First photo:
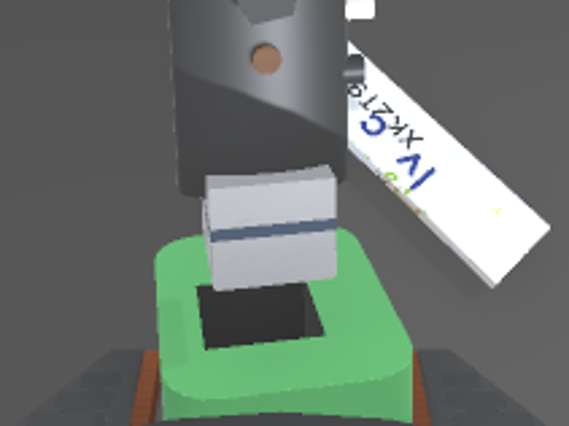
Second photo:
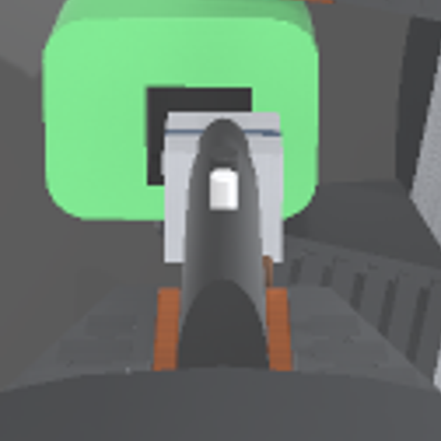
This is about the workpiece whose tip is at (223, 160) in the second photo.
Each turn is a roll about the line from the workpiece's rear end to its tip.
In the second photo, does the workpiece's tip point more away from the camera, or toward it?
Away
